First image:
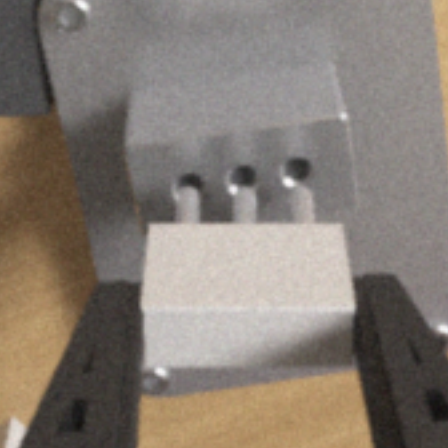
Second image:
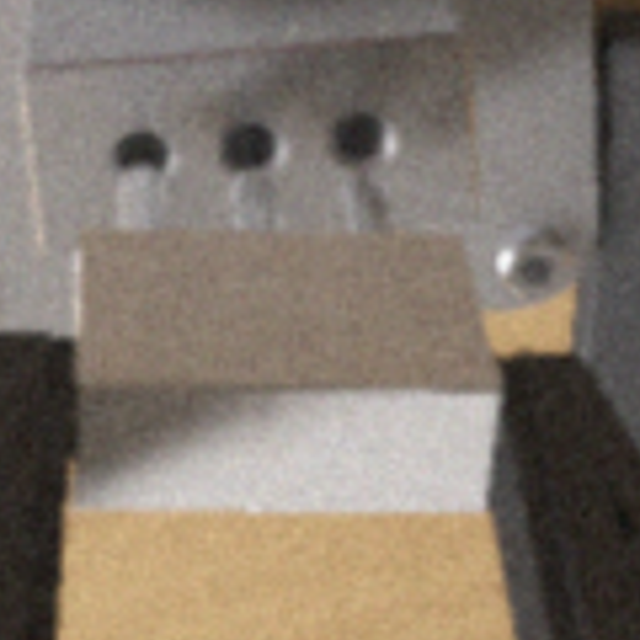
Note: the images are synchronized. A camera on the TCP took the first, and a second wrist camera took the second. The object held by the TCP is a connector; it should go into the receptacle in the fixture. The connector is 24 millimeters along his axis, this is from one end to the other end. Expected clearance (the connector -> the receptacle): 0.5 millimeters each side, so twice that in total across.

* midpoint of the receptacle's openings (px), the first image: (243, 180)
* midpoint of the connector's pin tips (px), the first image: (244, 196)
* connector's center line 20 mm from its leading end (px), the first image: (247, 309)
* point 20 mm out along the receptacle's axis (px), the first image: (251, 283)
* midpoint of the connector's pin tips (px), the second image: (254, 187)
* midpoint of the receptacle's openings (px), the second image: (251, 150)
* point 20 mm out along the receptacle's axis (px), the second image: (264, 356)
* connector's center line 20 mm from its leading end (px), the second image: (280, 397)
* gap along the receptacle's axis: 0.004 m
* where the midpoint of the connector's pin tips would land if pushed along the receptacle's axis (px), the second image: (251, 152)
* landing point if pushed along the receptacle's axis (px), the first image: (242, 178)
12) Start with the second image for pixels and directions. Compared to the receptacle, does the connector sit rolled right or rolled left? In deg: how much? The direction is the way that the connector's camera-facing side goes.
right, 8°
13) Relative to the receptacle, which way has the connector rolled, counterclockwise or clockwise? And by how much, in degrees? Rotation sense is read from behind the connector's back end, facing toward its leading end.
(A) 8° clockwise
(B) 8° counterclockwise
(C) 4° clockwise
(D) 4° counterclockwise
A
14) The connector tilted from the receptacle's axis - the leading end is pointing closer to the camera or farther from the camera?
farther
